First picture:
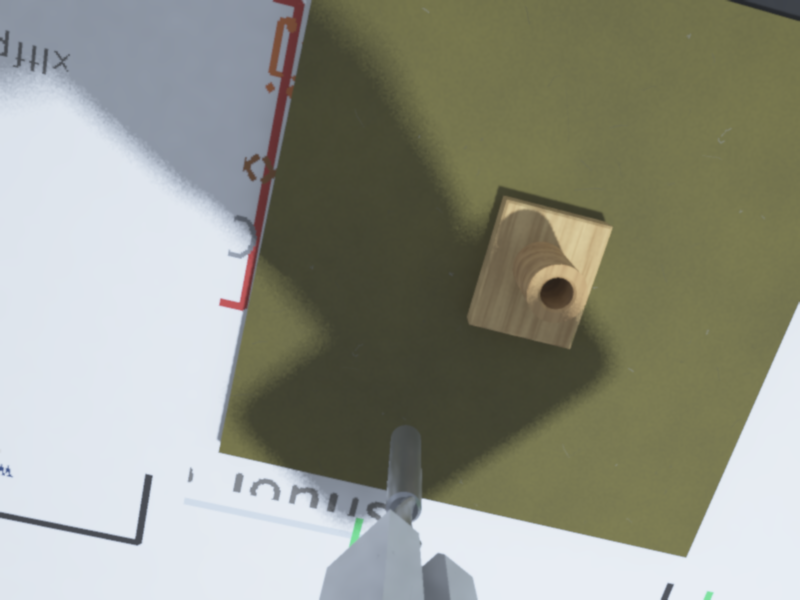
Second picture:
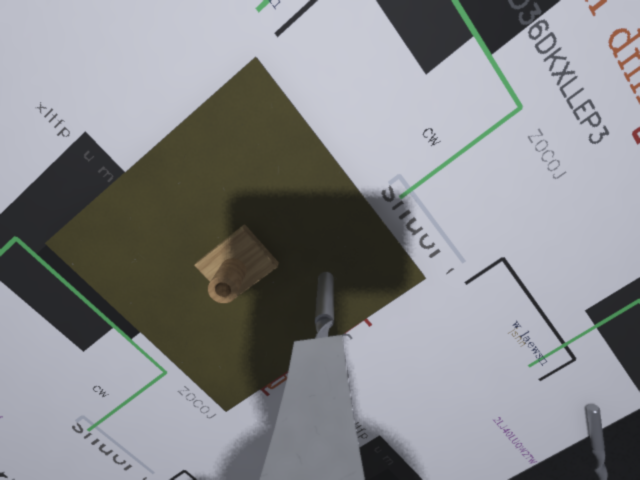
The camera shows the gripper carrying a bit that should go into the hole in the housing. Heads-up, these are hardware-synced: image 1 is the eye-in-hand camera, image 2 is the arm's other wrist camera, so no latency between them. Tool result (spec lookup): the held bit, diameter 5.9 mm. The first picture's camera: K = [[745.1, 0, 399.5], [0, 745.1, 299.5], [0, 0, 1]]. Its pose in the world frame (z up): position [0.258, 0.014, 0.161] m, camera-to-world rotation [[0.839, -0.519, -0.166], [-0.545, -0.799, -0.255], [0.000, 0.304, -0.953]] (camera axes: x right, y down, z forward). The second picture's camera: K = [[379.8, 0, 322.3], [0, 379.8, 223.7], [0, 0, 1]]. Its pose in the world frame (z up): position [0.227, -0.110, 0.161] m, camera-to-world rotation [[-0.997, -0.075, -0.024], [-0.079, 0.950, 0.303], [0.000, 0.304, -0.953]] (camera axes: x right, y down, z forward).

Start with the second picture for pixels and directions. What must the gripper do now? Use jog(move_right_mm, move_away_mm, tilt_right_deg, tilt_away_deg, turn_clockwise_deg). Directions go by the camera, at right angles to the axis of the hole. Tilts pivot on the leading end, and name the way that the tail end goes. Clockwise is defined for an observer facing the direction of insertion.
jog(-37.3, 16.8, 0, -4, 0)
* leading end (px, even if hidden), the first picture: (405, 437)
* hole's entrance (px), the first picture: (557, 294)
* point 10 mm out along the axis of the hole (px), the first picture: (568, 311)
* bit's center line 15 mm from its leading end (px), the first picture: (404, 472)
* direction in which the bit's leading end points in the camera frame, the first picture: [0.02, -0.24, 0.97]
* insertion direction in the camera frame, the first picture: [0.00, -0.30, 0.95]
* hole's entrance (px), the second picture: (222, 290)
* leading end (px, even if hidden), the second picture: (325, 278)
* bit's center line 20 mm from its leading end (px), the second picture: (324, 307)
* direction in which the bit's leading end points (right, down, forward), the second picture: [0.03, -0.37, 0.93]
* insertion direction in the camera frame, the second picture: [0.00, -0.30, 0.95]
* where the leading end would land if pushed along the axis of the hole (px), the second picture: (325, 276)
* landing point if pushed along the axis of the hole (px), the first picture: (405, 434)
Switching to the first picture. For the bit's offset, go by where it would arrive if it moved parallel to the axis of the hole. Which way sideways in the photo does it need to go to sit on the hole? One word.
right
